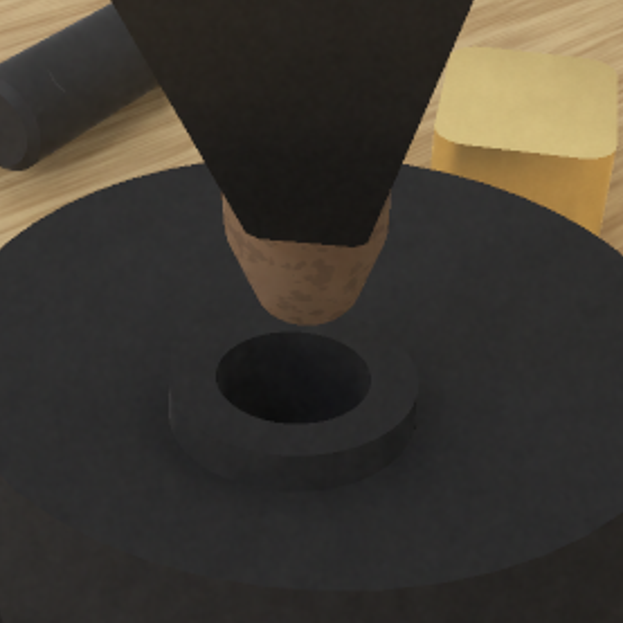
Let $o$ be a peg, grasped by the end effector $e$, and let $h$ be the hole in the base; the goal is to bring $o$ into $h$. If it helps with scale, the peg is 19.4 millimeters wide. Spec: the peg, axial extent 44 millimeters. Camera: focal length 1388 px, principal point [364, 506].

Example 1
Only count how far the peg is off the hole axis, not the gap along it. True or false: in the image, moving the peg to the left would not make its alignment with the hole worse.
True
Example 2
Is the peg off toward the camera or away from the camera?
away from the camera
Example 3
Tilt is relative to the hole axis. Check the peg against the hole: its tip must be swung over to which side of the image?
Left
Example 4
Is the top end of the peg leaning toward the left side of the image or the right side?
Left side
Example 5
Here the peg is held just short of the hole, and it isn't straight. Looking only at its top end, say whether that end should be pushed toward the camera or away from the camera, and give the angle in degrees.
Away from the camera, 20.1°
